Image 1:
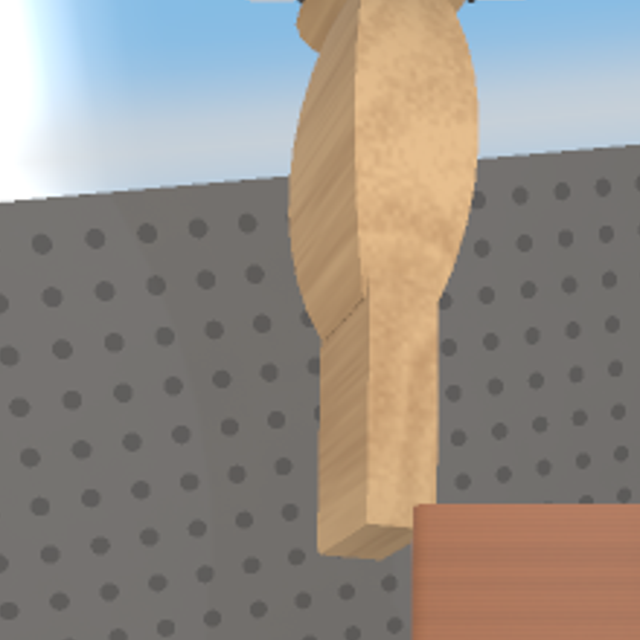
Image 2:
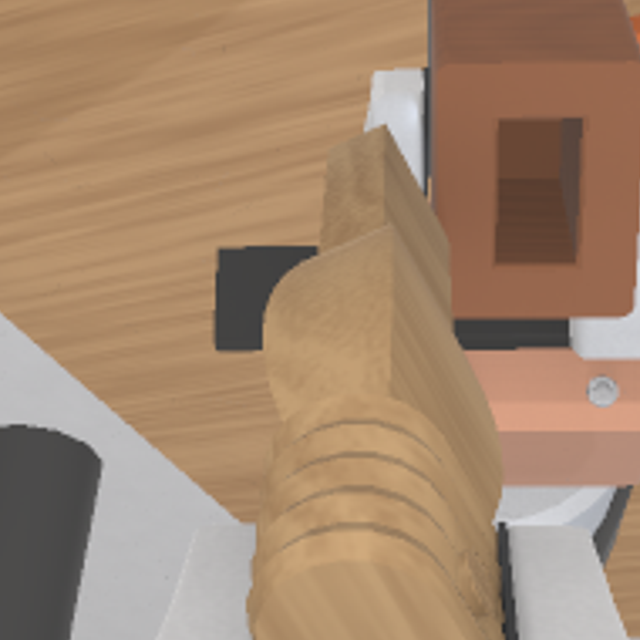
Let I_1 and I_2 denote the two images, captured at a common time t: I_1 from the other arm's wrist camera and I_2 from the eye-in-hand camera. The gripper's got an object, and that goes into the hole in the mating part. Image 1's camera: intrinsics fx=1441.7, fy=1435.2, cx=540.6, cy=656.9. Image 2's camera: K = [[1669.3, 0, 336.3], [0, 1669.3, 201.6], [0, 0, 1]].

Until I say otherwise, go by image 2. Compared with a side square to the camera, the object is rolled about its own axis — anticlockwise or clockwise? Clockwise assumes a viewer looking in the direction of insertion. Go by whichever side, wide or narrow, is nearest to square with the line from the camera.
anticlockwise
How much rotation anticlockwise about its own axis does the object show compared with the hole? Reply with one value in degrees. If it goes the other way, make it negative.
+25
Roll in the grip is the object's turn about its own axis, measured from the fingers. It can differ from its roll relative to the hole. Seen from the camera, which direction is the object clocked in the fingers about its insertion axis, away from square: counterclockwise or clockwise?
counterclockwise
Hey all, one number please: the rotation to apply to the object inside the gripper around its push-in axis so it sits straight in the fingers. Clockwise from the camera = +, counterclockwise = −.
26°
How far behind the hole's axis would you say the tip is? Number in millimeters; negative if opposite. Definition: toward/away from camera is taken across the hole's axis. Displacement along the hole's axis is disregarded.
-2
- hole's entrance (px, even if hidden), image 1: (541, 543)
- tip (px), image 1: (374, 542)
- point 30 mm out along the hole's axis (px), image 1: (541, 244)
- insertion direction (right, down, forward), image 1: [0.00, 0.99, -0.14]
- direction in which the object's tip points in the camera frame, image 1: [0.00, 0.99, -0.14]
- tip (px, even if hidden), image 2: (389, 191)
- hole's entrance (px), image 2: (538, 195)
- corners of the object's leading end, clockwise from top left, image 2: (331, 147), (385, 123), (445, 233), (392, 256)
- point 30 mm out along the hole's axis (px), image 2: (563, 344)
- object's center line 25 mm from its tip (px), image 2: (387, 311)
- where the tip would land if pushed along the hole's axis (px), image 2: (389, 190)
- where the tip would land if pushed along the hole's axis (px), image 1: (374, 544)
